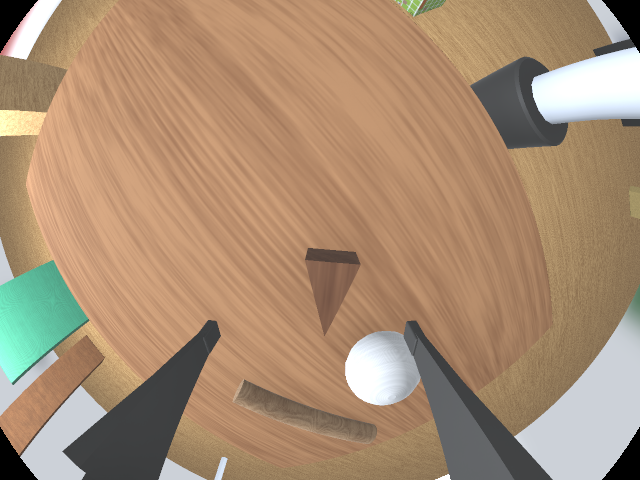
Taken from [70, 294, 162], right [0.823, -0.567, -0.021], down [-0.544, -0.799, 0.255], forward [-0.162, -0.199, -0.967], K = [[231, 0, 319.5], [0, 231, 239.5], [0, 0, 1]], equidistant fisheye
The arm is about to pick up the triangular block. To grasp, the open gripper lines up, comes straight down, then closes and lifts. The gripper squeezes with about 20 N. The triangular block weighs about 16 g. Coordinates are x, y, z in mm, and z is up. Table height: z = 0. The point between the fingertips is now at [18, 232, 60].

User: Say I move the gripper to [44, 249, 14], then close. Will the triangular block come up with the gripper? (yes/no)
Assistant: yes
